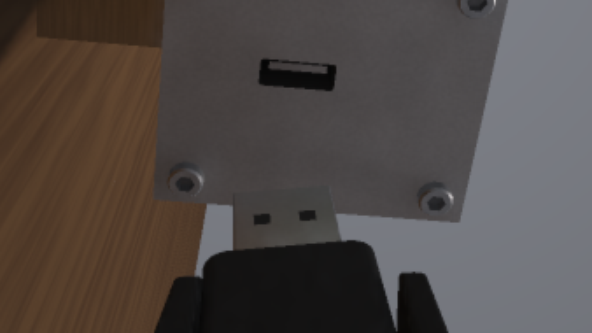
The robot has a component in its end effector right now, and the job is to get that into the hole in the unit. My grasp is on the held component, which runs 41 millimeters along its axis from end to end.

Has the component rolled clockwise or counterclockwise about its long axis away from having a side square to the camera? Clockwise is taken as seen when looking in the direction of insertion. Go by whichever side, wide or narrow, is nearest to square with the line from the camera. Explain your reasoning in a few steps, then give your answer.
Across its leading end, its midline runs from [233, 208] to [329, 200]
Square to the camera, that would run from [233, 212] to [329, 196]
So it's rolled about 5° clockwise
Final answer: Clockwise
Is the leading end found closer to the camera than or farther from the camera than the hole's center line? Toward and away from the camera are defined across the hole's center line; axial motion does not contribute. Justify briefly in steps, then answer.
Leading end at [281, 204], hole at [297, 75]
Gap along the axis ≈ 31.7 mm
Pushed straight in, it lands at [286, 59]
Its miss has a component of 15.7 px closer to the camera
Scale that way ≈ 5.24 px/mm
Offset = 15.7 / 5.24 = 3.0 mm
Final answer: Closer
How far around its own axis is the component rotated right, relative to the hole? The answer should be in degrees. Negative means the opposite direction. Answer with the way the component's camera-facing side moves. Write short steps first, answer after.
Across its leading end, its midline runs from [233, 208] to [329, 200]
Matched to the hole, that would run from [233, 203] to [329, 205]
So it's rolled about 6° left
Final answer: -6
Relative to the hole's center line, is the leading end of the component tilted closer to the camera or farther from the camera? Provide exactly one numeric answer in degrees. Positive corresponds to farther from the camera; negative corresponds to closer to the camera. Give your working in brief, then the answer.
If it were straight, the component would be seen about 43° from end-on
It's seen about 35° from end-on
Its tail end leans 43 - 35 = 8° closer to the camera, so its leading end points farther from the camera
Final answer: +8
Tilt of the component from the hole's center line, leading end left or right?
Left
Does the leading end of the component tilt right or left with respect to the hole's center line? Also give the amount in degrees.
Left, 5°
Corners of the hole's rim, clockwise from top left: [260, 58], [337, 65], [333, 91], [258, 84]
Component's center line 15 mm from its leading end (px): [291, 293]
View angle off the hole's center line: 34°
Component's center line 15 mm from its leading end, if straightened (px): [278, 312]
